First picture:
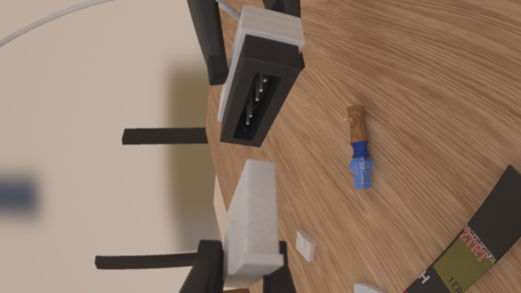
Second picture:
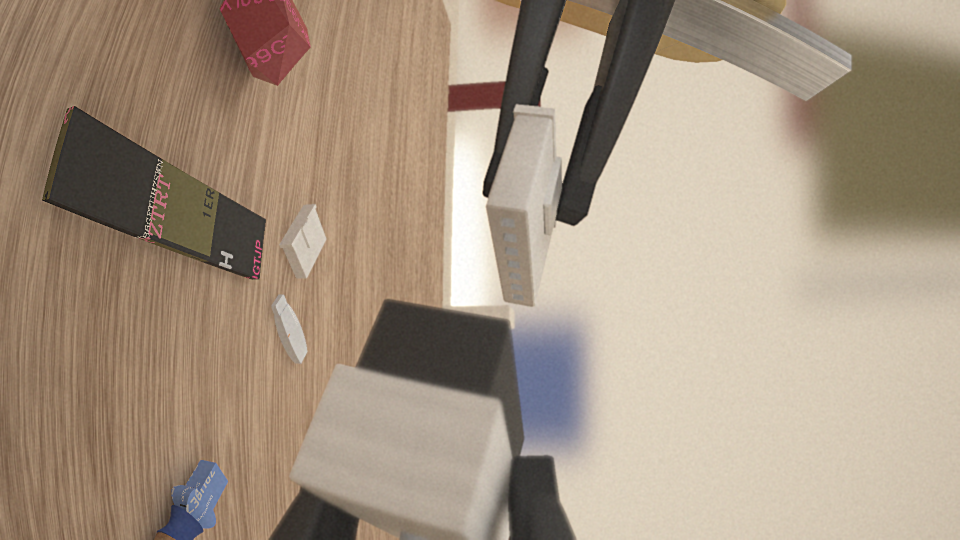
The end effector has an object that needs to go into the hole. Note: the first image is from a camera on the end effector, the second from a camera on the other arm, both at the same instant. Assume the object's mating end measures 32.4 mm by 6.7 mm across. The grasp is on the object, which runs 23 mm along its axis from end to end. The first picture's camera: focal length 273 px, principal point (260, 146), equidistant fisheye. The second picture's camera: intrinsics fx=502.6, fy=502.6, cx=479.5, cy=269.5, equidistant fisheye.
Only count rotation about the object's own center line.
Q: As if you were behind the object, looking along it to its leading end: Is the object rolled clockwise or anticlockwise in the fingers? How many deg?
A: clockwise, 15.8°
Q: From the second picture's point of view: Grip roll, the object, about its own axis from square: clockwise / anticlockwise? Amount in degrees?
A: anticlockwise, 15.8°
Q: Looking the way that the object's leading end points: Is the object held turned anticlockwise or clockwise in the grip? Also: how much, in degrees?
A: clockwise, 15.8°
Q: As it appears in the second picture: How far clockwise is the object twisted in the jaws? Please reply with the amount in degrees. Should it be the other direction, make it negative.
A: -15.8
